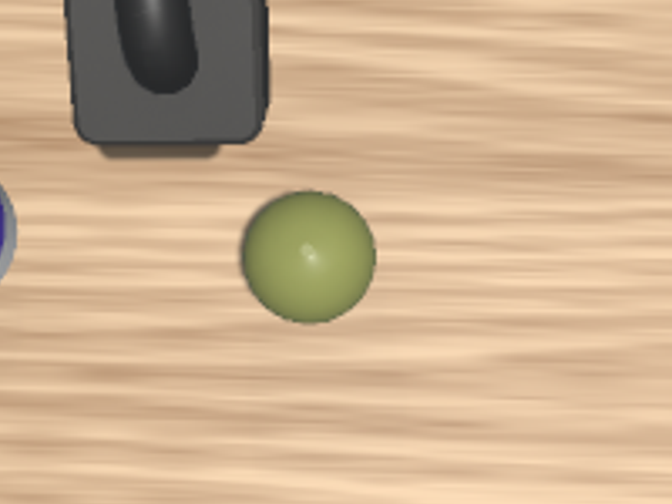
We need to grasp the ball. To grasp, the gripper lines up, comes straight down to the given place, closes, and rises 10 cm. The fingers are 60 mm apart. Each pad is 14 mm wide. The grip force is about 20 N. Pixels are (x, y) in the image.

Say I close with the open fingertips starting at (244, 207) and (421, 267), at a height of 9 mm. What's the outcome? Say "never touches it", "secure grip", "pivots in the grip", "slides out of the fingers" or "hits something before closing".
secure grip
